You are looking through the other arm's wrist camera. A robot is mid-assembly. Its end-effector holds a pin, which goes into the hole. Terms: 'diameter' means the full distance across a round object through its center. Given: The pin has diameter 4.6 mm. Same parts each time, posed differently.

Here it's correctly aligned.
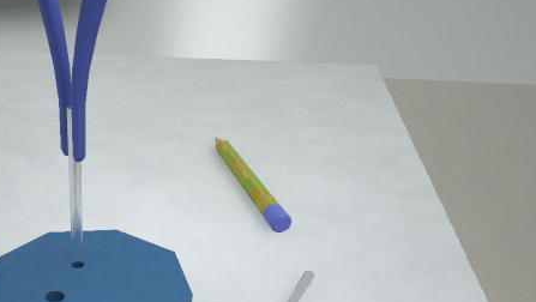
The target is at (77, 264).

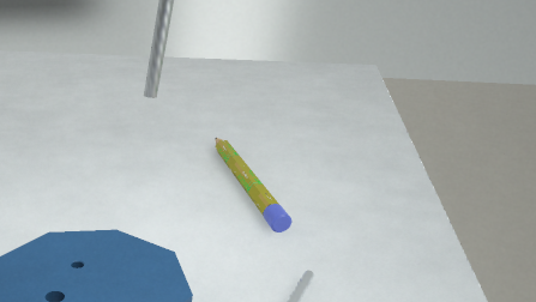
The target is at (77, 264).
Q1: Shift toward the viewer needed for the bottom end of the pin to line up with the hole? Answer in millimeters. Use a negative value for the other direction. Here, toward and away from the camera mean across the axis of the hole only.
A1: 7.3
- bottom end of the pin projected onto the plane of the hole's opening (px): (140, 255)
